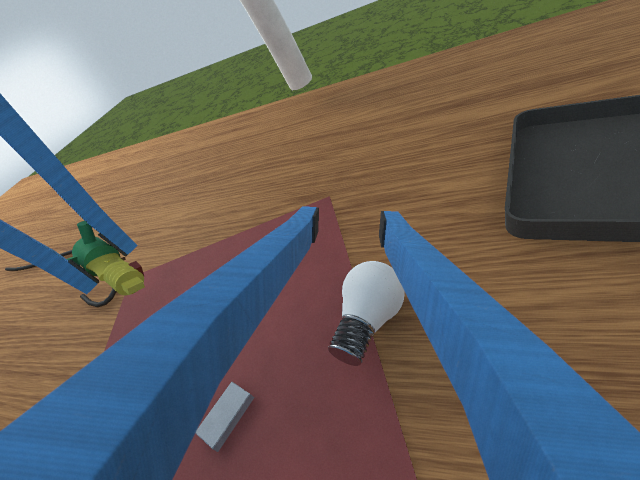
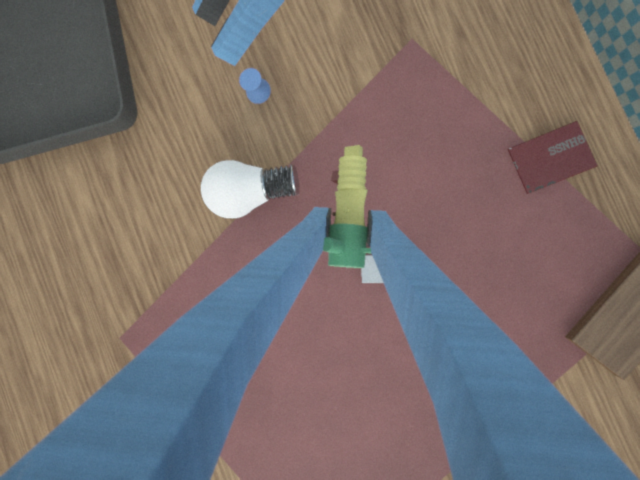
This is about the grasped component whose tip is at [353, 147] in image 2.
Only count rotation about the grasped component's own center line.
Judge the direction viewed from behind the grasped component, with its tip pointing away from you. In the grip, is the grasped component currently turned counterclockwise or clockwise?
counterclockwise
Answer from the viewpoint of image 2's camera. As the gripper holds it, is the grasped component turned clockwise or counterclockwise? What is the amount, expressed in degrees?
counterclockwise, 27.0 degrees
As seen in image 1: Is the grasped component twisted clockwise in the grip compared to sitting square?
yes
